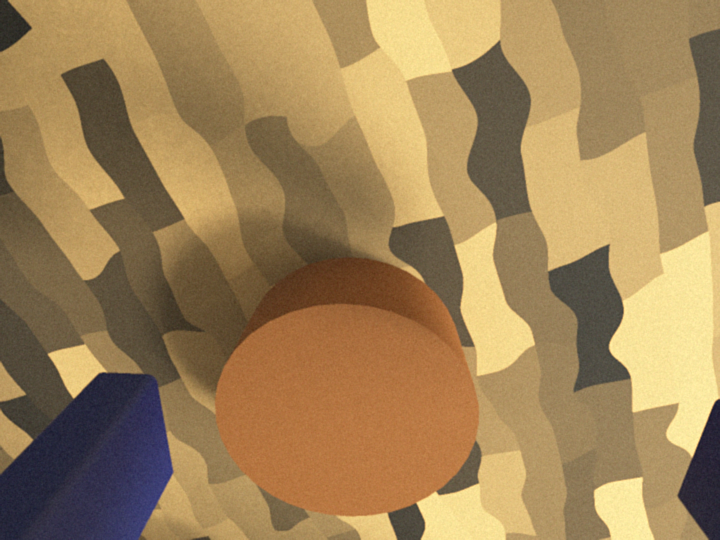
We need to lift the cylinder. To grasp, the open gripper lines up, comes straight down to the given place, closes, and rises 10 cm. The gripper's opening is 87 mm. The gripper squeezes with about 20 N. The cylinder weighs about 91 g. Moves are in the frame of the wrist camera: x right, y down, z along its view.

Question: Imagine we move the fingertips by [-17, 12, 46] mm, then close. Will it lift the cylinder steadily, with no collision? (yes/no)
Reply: yes

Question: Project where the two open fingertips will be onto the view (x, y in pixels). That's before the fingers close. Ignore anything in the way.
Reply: [177, 410] and [500, 423]
